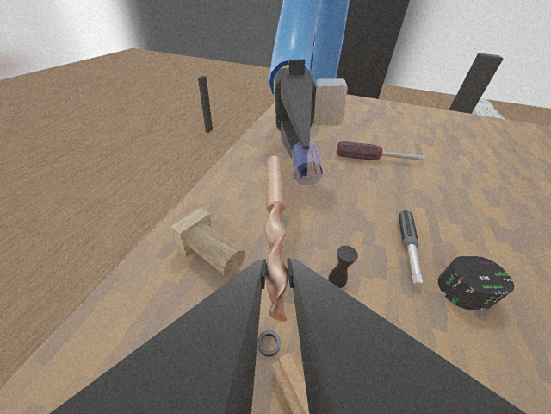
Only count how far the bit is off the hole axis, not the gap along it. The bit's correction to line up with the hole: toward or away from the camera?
Away
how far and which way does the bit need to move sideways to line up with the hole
26.7 mm right
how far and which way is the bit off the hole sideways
26.7 mm left
